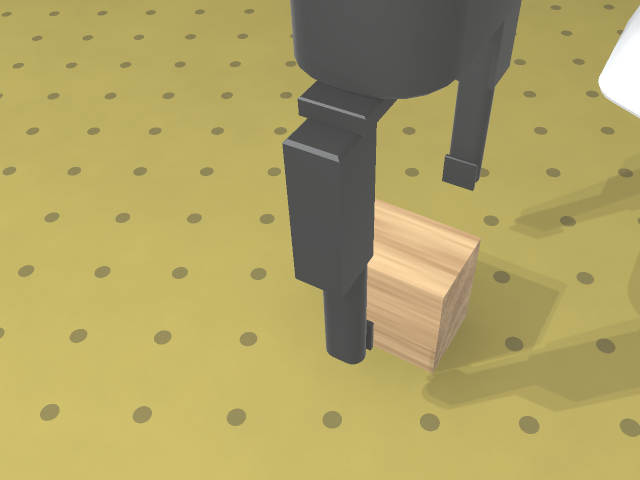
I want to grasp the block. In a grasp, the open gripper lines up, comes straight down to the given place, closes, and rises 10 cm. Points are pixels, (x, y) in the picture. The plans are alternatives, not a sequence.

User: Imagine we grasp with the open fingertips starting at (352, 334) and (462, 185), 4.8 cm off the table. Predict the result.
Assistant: It's held firmly, and lifts cleanly.

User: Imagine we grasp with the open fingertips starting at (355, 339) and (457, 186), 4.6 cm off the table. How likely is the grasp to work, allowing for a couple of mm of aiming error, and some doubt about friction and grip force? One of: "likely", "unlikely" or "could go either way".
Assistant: likely

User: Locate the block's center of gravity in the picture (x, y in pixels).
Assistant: (400, 283)

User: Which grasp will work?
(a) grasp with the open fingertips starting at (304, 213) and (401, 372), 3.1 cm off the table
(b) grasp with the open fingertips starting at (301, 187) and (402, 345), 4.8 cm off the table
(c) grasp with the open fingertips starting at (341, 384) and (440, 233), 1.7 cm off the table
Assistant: (c)

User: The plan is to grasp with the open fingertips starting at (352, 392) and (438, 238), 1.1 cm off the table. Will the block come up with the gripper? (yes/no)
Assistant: yes

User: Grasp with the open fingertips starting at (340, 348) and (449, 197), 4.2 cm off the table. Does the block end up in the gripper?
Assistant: Yes
